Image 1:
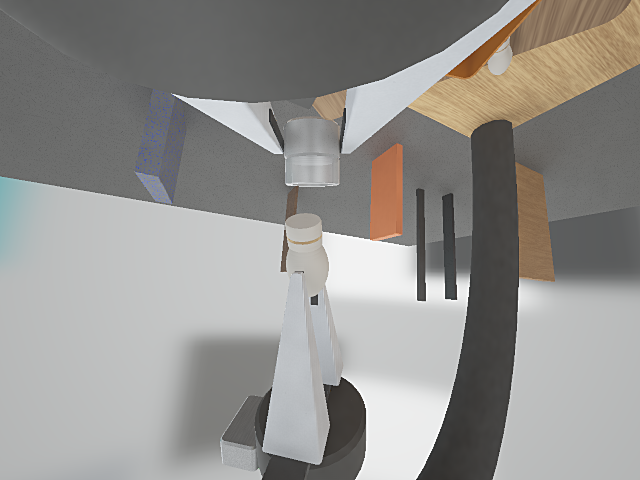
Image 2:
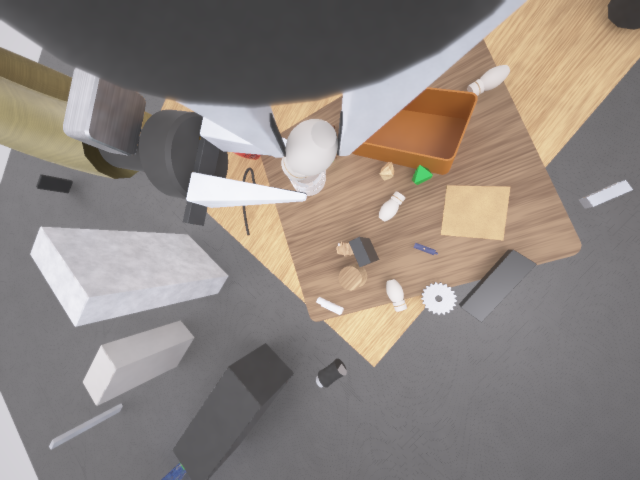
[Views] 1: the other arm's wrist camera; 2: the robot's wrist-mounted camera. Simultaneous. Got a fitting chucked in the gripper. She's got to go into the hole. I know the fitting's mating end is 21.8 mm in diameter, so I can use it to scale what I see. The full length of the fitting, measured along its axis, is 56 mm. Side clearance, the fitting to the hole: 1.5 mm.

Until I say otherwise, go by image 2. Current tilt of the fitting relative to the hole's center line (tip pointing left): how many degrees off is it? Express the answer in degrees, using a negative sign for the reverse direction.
20
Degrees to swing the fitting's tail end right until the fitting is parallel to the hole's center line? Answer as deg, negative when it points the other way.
-20
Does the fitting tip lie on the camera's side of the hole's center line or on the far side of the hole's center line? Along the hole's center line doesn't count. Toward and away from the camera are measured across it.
Camera's side
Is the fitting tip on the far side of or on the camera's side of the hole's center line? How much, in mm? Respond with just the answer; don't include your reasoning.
Camera's side, 3 mm
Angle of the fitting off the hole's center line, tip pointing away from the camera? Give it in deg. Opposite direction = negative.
9
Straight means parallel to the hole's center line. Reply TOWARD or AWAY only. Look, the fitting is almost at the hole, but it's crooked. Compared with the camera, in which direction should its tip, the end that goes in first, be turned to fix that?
TOWARD
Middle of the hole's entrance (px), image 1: (312, 184)
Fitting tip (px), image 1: (303, 220)
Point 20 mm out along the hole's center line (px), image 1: (313, 218)
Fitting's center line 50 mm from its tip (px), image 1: (309, 284)
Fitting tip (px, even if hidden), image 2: (296, 165)
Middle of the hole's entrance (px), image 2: (305, 168)
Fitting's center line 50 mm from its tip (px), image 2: (320, 139)
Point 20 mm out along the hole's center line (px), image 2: (303, 159)
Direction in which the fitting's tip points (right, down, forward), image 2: [-0.37, -0.03, 0.93]
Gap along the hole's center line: 21 mm
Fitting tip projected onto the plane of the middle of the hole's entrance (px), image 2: (299, 174)
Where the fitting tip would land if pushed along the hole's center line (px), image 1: (302, 184)
